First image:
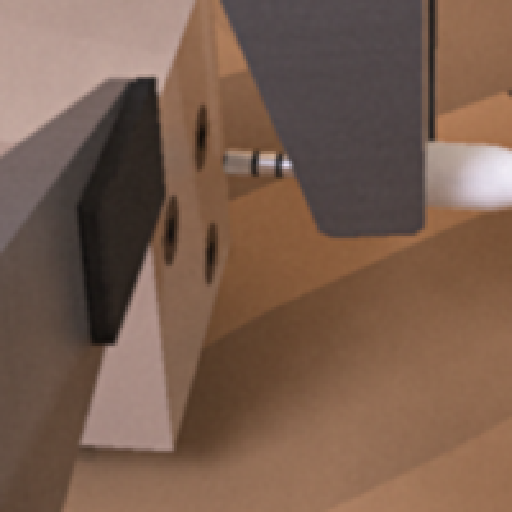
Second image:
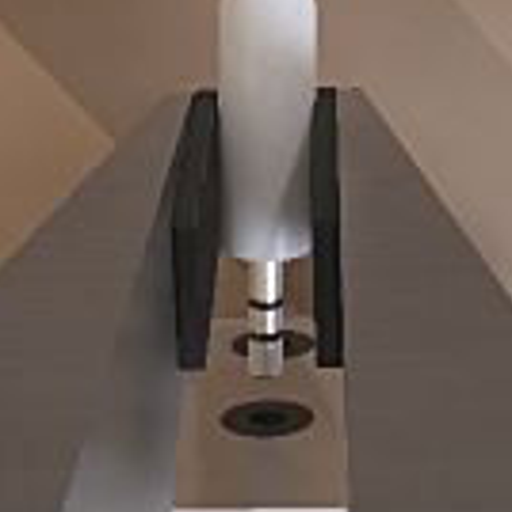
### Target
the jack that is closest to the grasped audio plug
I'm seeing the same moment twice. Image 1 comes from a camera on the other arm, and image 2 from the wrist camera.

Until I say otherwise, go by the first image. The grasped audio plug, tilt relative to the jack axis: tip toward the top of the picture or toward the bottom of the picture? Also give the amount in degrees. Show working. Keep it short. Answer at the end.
Tip at (224, 161)
30 mm back along its center line: (432, 174)
If it were straight, that would be at (433, 172)
The difference has a component of 2.0 px toward the bottom of the picture
At about 7.05 px/mm, that's 2.0 / 7.05 = 0.3 mm
Its rear end leans asin(0.3 / 30) = 1° that way, so its tip points toward the top of the picture
Final answer: 1 degree up
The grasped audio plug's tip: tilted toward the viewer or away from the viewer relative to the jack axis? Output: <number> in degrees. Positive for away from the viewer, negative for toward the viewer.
2
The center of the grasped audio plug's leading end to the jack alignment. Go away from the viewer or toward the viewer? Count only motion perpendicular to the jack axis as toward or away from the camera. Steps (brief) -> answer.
The first image: tip at (224, 161), jack at (201, 137)
The second image: tip at (264, 374), jack at (267, 418)
Let g be the gap along the axis, d the offset away from the first image's camera, and s the offset downward in the first image
s ≈ 3.3 mm
In the first image it looks 3.5 mm out along the axis: 0.98 g + 0.19 d = 3.5
In the second image it looks -0.1 mm across the axis (right is positive): -0.78 d + 0.63 s = -0.1
Solving: g = 3.0 mm, d = 2.8 mm
Final answer: Toward
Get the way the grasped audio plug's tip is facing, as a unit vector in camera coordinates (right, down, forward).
[-0.99, -0.06, 0.12]
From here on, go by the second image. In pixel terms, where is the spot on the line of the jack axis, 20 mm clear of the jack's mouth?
(261, 229)
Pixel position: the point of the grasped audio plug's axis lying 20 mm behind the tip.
(266, 189)
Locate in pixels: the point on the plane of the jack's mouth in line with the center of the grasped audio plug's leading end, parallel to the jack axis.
(265, 402)
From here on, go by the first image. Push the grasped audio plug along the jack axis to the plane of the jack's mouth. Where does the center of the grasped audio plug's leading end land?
(203, 160)
